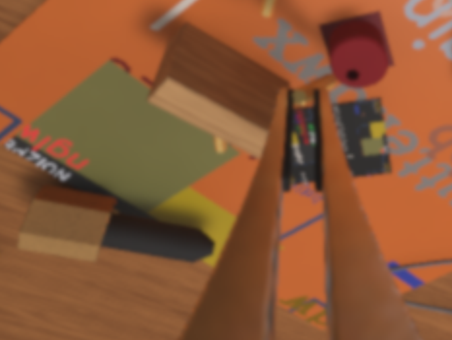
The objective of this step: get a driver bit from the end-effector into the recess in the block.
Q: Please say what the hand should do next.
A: Swing the driver bit's rear end 17° right and 29° away from the camera, pivoting on its tip. Twist it 15° counterclockwise, as seen from its rear end. Shift the driver bit 9.2 mm right and 2.7 mm away from the camera. Then slide it straight in.
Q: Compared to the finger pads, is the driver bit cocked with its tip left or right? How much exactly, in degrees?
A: 20° right
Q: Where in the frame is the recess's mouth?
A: (352, 75)
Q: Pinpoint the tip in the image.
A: (330, 80)
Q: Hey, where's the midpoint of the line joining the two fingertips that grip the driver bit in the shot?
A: (303, 94)
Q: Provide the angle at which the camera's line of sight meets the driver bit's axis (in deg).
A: 20
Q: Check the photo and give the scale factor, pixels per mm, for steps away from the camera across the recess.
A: 2.0
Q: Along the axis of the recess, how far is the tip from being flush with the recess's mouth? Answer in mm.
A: 6.6 mm
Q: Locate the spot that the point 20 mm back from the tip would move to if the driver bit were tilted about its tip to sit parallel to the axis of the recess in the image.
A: (330, 115)
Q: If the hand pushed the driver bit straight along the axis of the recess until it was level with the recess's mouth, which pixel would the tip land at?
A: (330, 70)
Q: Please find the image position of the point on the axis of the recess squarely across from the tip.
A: (353, 85)
